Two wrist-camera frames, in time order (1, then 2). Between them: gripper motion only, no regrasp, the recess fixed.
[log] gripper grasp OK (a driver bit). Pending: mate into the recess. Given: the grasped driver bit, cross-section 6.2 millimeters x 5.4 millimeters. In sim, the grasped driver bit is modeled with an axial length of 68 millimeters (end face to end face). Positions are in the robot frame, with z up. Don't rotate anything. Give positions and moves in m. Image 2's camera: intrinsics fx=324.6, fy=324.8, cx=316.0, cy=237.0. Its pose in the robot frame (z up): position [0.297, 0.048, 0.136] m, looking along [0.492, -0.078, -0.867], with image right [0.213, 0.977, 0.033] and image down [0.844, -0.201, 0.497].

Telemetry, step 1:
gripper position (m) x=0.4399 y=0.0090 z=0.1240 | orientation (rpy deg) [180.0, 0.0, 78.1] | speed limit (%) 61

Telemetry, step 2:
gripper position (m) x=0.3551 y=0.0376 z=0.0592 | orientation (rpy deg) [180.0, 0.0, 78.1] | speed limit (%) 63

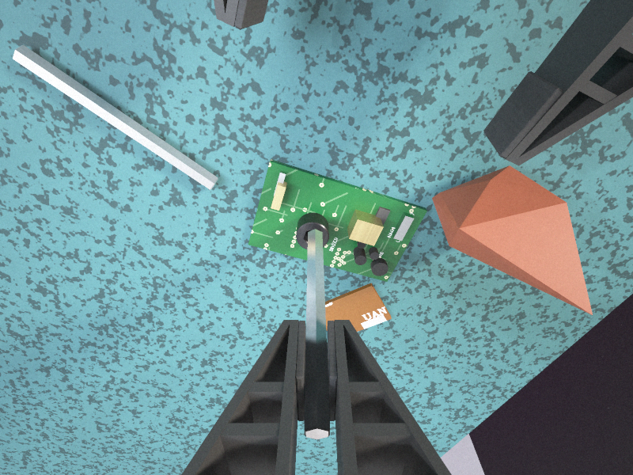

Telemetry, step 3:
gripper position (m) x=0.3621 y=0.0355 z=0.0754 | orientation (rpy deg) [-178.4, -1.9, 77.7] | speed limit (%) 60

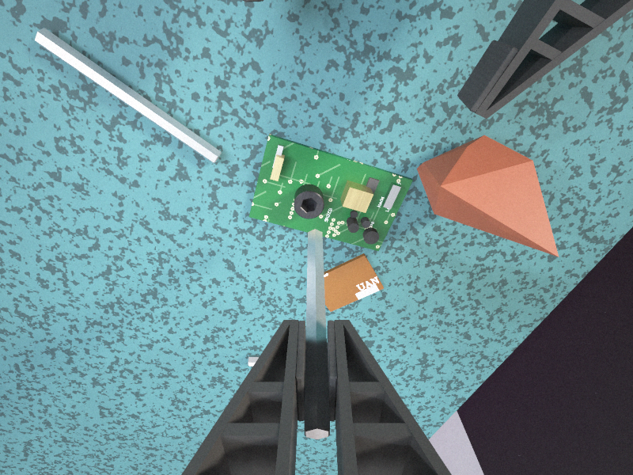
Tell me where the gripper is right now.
x=0.3621 y=0.0355 z=0.0754

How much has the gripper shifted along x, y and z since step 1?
x=-0.0778 y=0.0265 z=-0.0486
